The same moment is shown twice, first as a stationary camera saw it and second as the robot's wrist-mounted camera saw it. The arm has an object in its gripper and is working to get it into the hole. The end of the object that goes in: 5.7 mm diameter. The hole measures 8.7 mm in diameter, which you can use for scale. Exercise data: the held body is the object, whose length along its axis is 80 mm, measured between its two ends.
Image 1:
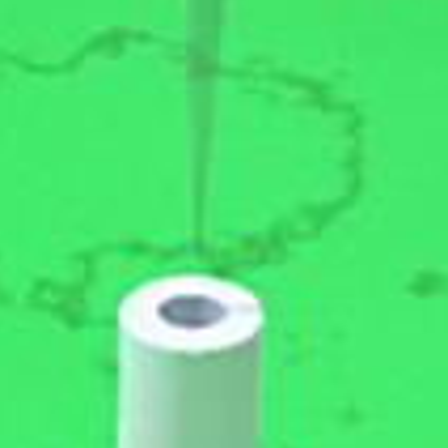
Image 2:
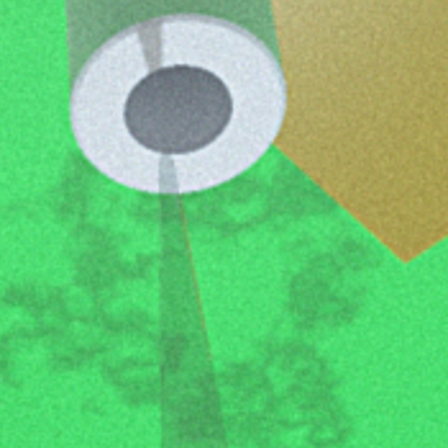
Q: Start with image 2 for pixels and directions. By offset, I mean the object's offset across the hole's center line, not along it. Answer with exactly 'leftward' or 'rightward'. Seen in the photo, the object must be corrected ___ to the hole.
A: rightward
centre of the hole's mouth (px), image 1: (192, 311)
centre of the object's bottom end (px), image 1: (196, 260)
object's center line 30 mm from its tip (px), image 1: (203, 27)
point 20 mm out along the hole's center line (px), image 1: (196, 160)
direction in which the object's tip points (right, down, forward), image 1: [-0.02, 0.83, 0.55]
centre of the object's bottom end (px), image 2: (166, 160)
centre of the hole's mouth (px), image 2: (178, 110)
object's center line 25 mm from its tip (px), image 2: (188, 391)
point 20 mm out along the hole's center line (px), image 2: (196, 281)
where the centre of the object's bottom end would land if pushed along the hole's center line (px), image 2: (161, 111)
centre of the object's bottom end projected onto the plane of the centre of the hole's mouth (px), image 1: (195, 306)
